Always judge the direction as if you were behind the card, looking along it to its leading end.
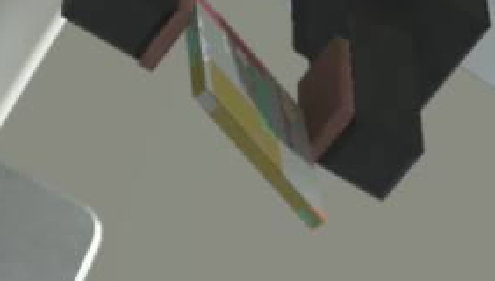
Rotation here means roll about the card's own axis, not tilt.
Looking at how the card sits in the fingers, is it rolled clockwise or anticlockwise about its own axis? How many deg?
19° anticlockwise
